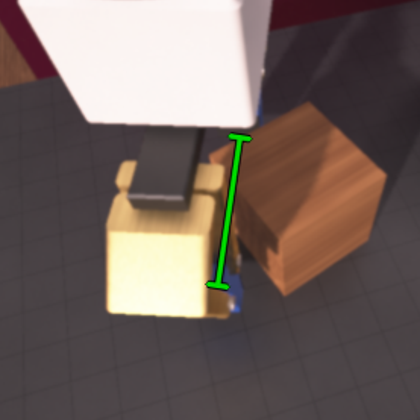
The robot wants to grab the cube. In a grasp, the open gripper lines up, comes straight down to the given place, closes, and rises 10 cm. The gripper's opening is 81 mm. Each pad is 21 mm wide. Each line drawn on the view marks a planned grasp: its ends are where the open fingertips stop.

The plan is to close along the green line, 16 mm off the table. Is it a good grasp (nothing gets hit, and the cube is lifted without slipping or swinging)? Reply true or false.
false
